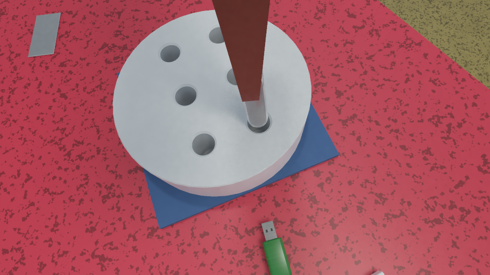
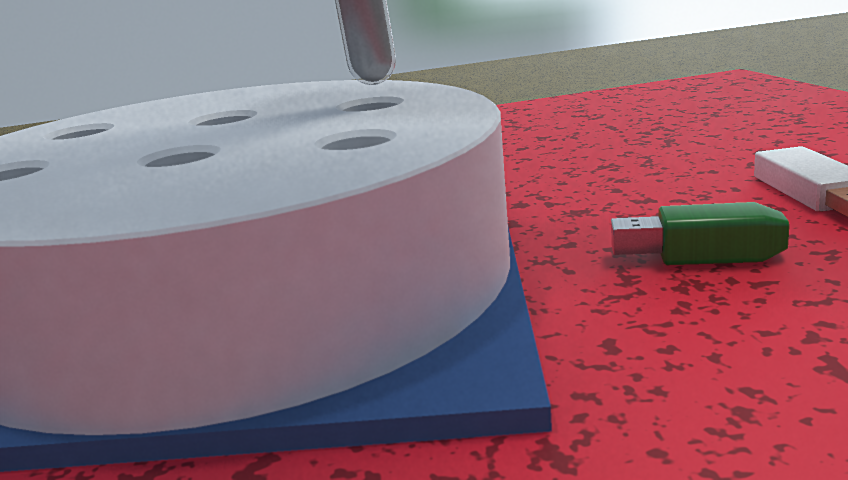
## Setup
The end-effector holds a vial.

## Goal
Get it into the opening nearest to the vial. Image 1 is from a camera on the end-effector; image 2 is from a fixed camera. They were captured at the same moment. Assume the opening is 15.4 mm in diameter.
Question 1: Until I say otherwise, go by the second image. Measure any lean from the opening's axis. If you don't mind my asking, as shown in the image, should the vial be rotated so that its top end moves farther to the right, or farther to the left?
Its top end should move 4° farther to the right.
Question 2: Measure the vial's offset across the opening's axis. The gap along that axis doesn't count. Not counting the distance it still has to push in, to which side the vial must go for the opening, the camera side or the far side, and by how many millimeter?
To the far side, 1.0 mm.
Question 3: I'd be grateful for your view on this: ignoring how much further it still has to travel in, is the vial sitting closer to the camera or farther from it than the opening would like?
closer
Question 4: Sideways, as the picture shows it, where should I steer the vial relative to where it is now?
Further left
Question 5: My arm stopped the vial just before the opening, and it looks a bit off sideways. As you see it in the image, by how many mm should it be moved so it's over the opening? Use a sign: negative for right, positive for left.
+2.1 mm
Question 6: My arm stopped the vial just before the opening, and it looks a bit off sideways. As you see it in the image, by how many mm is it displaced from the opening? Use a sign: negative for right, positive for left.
-2.1 mm
